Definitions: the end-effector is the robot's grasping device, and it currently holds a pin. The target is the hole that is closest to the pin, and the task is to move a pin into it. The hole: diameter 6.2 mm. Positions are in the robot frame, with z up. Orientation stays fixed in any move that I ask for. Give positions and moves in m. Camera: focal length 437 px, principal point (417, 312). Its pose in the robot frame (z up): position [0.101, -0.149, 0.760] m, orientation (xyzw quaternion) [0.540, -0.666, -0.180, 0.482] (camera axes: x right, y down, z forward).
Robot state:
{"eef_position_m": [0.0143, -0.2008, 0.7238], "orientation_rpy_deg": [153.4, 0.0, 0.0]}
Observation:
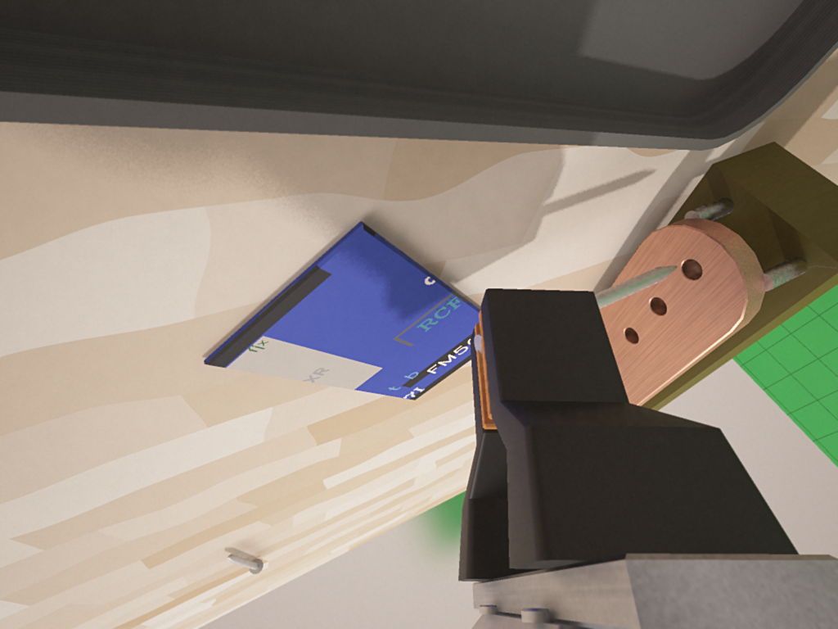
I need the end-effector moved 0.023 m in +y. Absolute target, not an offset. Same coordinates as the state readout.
[0.0143, -0.1778, 0.7238]
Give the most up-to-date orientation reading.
[153.4, 0.0, 0.0]
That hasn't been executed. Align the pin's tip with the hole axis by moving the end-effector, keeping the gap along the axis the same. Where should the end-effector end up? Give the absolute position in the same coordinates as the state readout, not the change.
[0.0079, -0.2008, 0.7241]
